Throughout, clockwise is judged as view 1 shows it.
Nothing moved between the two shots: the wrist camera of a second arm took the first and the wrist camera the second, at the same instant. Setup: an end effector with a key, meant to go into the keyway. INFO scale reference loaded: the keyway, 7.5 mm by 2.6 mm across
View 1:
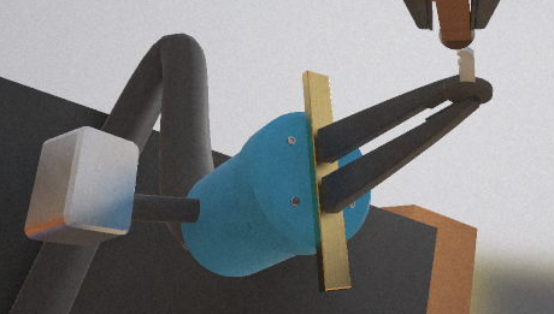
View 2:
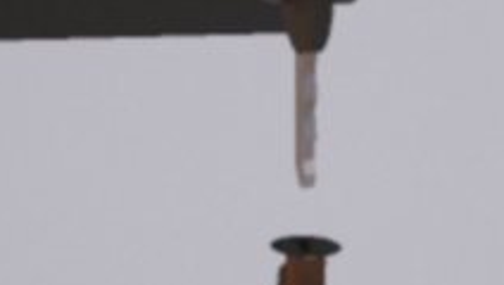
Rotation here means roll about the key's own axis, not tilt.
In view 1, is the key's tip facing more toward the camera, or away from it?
toward
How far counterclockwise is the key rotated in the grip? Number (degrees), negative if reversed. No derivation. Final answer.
-16
